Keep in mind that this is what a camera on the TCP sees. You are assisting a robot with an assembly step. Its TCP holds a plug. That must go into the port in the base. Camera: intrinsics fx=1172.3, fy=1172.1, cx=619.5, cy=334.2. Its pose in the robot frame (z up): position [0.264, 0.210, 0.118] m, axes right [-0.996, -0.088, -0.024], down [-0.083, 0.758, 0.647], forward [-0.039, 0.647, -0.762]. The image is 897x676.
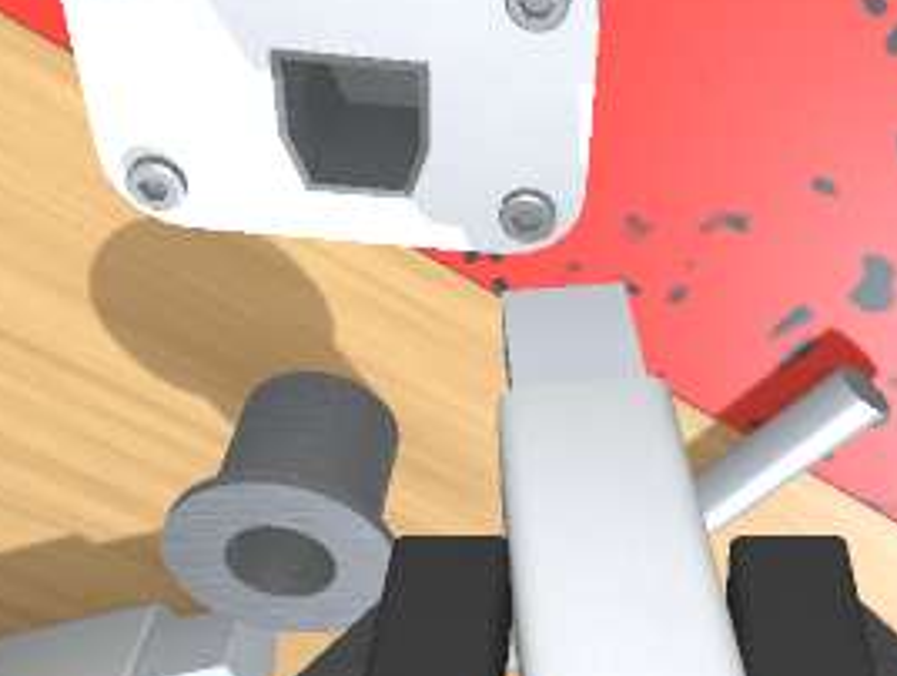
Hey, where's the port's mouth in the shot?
(353, 128)

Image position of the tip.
(562, 334)

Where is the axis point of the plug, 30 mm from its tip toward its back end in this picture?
(603, 567)

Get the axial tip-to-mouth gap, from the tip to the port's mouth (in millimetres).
4.3 mm

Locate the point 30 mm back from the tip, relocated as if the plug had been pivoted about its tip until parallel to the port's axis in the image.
(540, 564)

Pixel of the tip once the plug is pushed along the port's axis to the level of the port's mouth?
(565, 308)

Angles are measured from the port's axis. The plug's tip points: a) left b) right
a

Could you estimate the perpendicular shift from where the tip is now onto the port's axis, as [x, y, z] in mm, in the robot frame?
[21.3, -19.8, 0.0]

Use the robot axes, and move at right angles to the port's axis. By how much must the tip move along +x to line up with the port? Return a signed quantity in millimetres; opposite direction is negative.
21.3

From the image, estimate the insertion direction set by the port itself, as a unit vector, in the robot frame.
[0.00, 0.00, -1.00]

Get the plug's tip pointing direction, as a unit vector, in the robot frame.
[0.18, -0.01, -0.98]

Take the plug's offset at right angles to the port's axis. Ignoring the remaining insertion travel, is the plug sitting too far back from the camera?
Yes.

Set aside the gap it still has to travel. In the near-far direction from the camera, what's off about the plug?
It's too far from the camera.
